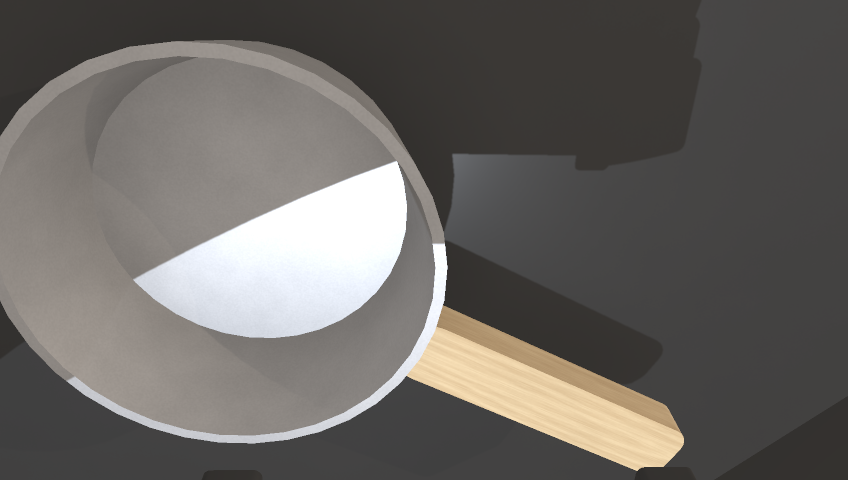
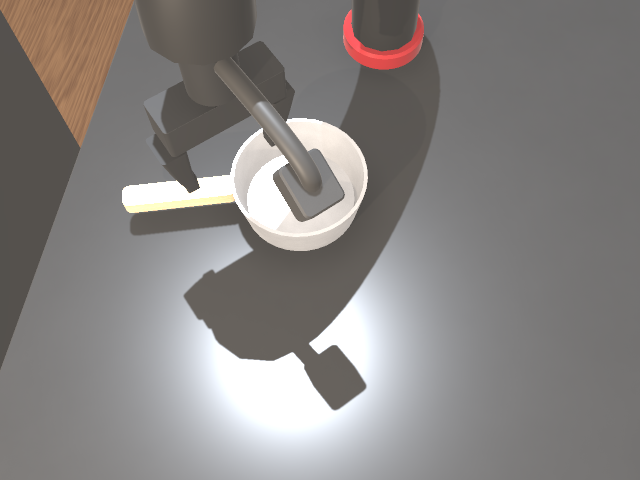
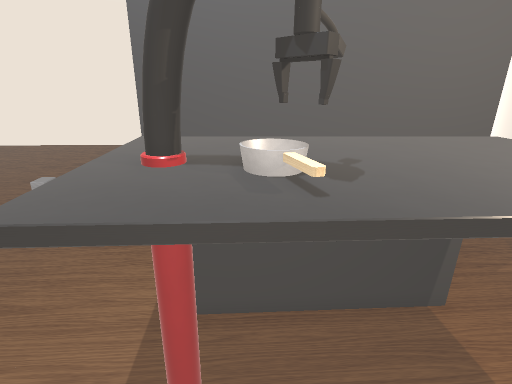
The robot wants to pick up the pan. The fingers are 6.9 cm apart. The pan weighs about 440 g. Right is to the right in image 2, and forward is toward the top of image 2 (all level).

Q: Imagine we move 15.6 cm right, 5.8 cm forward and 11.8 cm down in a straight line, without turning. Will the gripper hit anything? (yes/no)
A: yes
